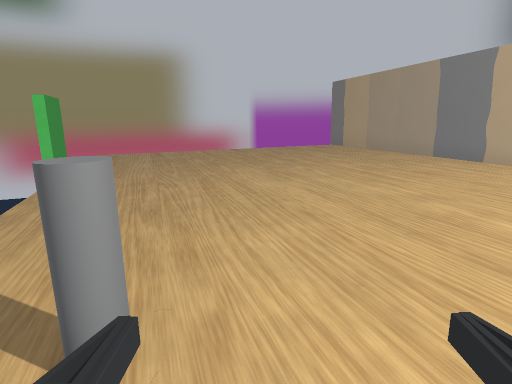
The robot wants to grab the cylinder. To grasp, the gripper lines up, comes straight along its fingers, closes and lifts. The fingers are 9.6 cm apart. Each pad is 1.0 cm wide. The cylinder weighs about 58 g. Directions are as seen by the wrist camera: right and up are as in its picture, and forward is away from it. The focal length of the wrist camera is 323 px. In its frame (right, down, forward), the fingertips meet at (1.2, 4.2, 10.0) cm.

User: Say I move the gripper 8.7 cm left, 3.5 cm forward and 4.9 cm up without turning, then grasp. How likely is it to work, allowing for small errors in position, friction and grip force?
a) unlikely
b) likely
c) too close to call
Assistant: b

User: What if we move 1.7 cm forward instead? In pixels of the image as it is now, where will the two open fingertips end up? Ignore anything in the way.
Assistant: (156, 309) and (420, 306)

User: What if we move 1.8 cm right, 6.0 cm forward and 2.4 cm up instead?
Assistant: (219, 230) and (413, 227)

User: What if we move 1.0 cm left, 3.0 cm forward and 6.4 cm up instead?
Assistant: (141, 141) and (378, 137)

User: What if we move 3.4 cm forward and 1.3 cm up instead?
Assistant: (168, 262) and (399, 259)

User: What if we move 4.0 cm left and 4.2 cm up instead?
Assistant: (11, 196) and (318, 192)
